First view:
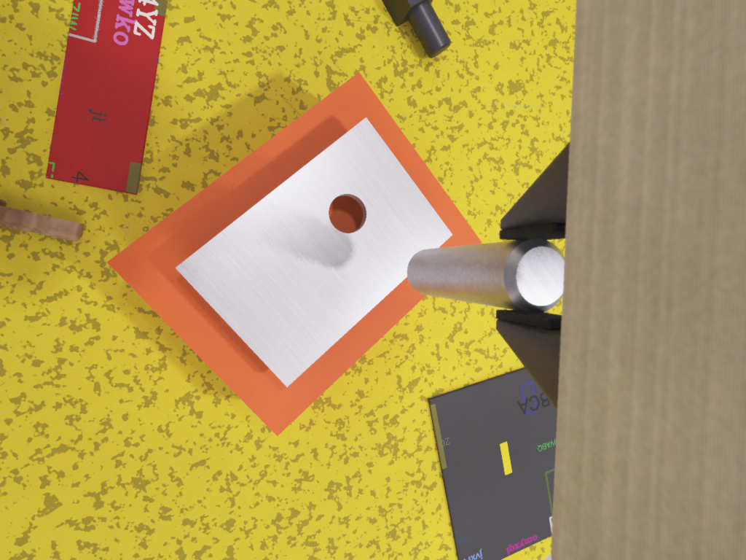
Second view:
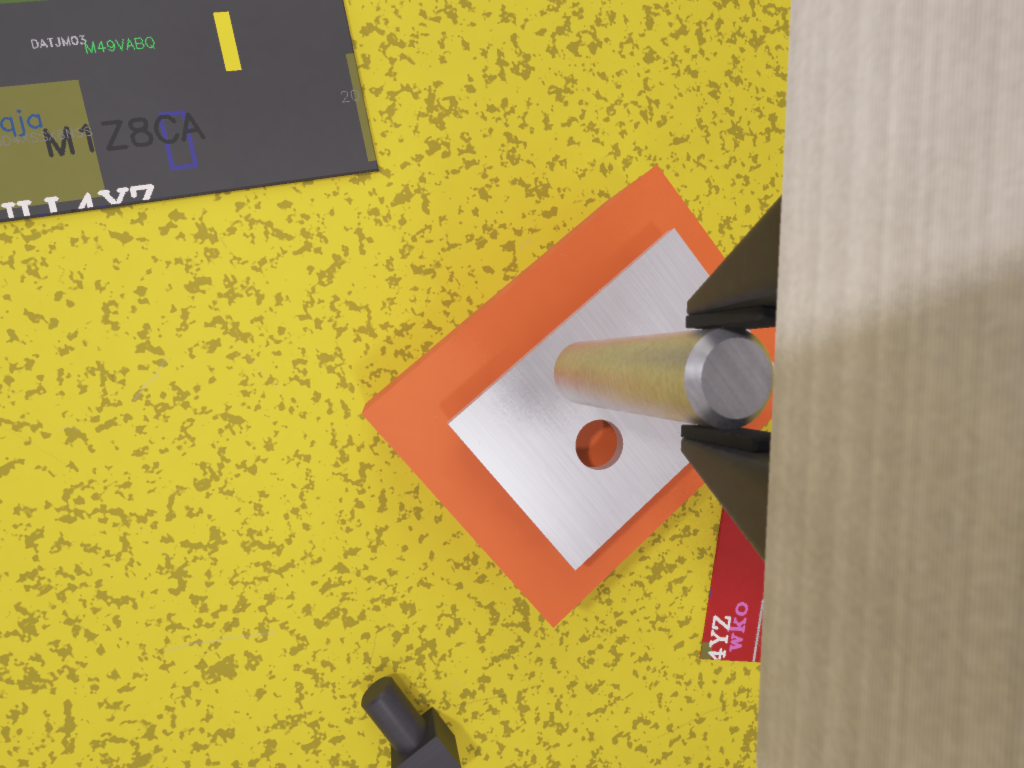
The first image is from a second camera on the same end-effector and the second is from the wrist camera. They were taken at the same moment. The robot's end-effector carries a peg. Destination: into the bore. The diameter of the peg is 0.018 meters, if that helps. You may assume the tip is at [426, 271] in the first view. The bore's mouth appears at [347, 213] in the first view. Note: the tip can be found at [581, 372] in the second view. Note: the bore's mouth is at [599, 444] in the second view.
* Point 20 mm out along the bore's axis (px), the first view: [360, 208]
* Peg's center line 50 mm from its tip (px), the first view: [493, 274]
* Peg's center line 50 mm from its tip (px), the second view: [671, 376]
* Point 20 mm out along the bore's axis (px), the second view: [620, 452]
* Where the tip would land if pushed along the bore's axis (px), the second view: [543, 370]
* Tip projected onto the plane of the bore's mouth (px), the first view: [390, 270]

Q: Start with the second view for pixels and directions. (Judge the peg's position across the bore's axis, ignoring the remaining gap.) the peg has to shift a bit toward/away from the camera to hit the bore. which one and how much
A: away, 27 mm

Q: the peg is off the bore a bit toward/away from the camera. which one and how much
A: toward, 27 mm

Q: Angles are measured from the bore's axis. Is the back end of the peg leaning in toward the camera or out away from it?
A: away

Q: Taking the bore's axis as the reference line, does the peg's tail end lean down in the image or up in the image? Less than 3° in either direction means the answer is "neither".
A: neither

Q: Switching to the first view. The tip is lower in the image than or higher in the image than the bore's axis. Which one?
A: Lower

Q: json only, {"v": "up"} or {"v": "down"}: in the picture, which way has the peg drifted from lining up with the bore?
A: {"v": "down"}

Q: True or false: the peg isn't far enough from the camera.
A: False

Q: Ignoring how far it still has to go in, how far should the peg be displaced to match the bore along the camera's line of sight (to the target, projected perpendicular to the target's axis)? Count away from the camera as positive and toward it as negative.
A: -16 mm
